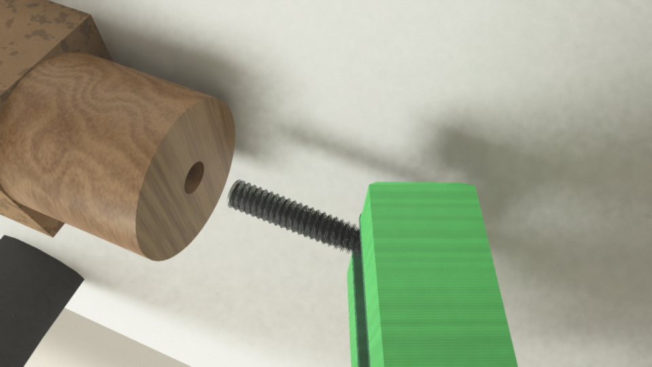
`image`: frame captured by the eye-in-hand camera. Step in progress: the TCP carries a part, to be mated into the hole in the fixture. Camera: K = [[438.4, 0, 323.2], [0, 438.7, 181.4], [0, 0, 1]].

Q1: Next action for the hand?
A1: It's lined up and straight, so guide it straight in.
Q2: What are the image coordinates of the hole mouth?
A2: (194, 177)
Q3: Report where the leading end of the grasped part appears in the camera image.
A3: (233, 192)
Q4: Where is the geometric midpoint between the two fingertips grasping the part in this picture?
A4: (398, 231)
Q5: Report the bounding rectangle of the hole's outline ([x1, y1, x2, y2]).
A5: [184, 161, 204, 194]
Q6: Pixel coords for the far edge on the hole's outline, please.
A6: (201, 180)
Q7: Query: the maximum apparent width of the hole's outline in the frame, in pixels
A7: 35 px
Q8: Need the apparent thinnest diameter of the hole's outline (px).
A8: 15 px
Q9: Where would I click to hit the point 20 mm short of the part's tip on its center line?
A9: (329, 230)
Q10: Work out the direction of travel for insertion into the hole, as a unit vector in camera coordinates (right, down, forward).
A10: [-0.93, -0.34, 0.17]
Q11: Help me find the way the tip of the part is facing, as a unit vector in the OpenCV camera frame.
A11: [-0.93, -0.34, 0.16]
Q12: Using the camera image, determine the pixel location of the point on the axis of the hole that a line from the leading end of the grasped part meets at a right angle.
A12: (233, 192)
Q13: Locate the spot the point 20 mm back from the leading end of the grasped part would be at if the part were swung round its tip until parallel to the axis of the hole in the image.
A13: (329, 229)
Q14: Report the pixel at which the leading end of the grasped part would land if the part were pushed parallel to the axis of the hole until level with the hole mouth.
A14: (194, 177)
